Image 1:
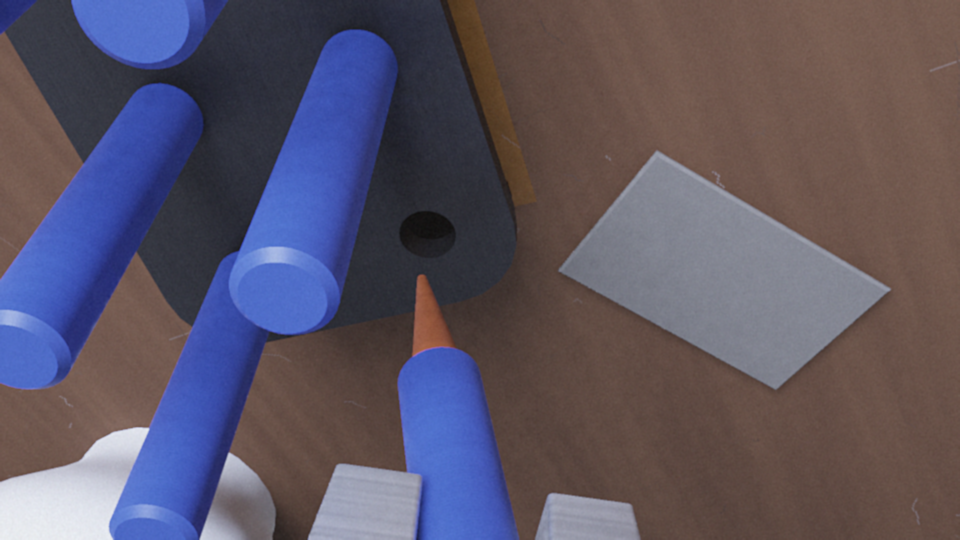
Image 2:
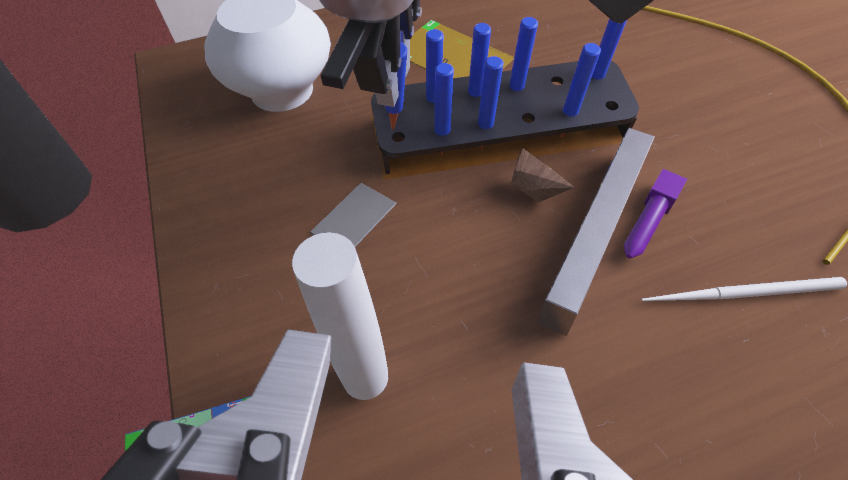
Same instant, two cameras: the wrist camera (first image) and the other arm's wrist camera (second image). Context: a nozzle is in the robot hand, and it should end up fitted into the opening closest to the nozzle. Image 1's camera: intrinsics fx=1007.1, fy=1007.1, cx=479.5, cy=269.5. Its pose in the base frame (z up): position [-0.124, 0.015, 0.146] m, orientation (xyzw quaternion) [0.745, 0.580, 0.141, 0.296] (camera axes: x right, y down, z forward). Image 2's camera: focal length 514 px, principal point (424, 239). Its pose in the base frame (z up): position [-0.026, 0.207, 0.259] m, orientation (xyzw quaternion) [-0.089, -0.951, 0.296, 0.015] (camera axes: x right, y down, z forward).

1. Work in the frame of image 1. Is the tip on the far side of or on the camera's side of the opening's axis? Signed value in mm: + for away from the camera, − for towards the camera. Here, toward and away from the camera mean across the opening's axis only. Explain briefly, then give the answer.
Image 1: tip at (422, 278), opening at (427, 234)
Image 2: tip at (392, 129), opening at (398, 136)
Let g be the gap along the axis, d the offset away from image 1's camera, and s the offset to the right in image 1
s ≈ 0.2 mm
In image 1 it looks 6.5 mm out along the axis: 0.57 g + 0.82 d = 6.5
In image 2 it looks -3.2 mm across the axis (right is positive): -0.94 d - 0.34 s = -3.2
Solving: g = 6.6 mm, d = 3.3 mm
Answer: +3.3

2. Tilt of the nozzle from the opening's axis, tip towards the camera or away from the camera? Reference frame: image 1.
away

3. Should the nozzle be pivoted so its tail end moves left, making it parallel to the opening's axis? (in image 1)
yes
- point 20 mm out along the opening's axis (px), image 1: (414, 318)
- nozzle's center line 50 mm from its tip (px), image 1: (463, 518)
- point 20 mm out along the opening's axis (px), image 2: (396, 115)
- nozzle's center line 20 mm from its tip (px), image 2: (393, 111)
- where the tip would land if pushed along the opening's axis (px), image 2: (393, 136)
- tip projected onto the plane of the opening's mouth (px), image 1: (425, 252)

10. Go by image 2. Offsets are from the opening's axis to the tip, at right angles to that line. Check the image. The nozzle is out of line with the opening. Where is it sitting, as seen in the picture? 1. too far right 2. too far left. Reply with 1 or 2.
2
